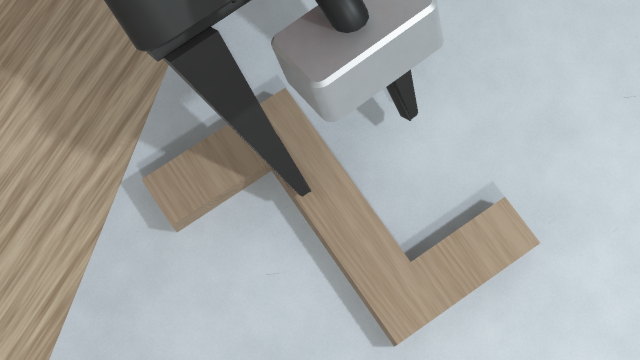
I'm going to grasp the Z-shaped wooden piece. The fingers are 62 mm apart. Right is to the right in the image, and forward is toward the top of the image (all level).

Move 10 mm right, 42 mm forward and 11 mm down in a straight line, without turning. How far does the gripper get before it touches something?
About 4 mm
